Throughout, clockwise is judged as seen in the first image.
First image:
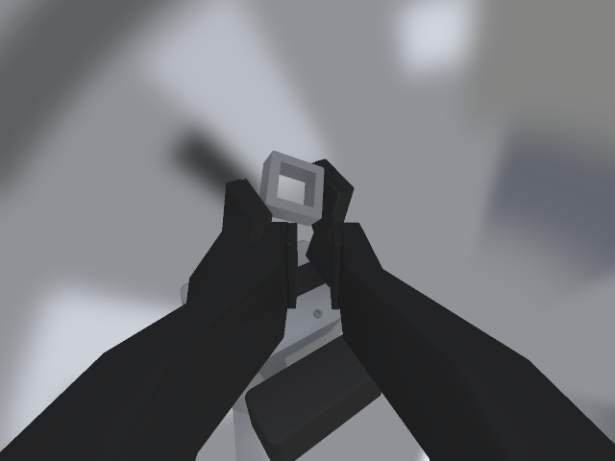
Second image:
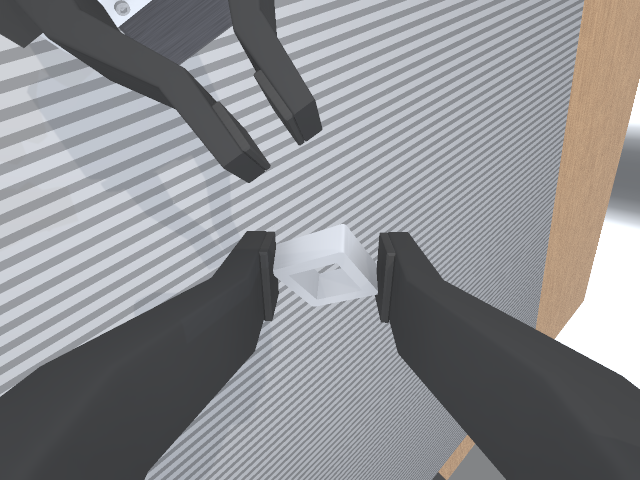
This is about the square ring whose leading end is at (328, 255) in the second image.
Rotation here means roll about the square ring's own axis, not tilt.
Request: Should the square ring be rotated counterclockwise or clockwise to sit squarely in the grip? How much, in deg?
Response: 30.1 degrees counterclockwise
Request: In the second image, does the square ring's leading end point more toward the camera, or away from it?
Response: away
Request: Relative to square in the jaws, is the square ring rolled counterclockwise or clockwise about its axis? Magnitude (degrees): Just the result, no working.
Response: 30.1 degrees clockwise
